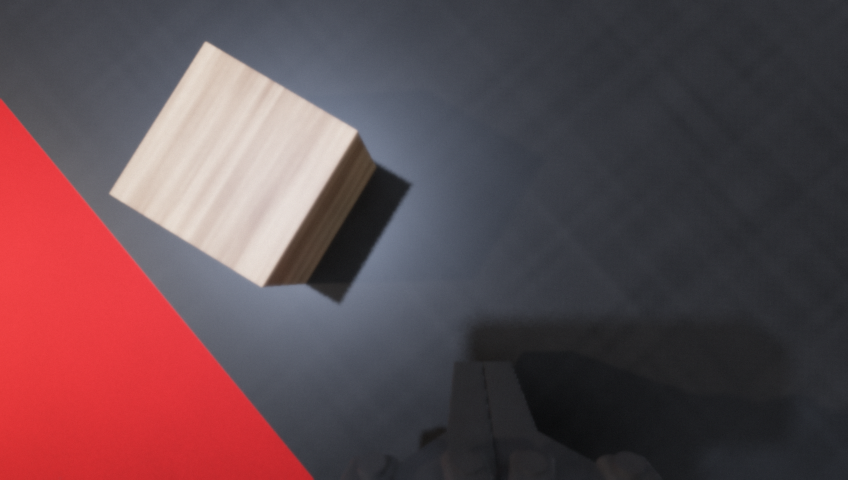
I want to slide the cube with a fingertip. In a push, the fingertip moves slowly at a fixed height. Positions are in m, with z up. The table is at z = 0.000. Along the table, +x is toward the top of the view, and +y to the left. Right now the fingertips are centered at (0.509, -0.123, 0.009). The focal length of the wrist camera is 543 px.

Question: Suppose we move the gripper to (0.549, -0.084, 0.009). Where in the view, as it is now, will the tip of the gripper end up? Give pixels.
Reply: (306, 219)

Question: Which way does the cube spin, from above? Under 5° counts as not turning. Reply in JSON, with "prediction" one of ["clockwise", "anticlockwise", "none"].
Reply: {"prediction": "none"}

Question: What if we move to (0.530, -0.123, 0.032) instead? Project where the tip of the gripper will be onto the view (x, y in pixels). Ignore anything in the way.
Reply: (491, 313)

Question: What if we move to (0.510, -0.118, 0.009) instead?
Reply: (460, 397)
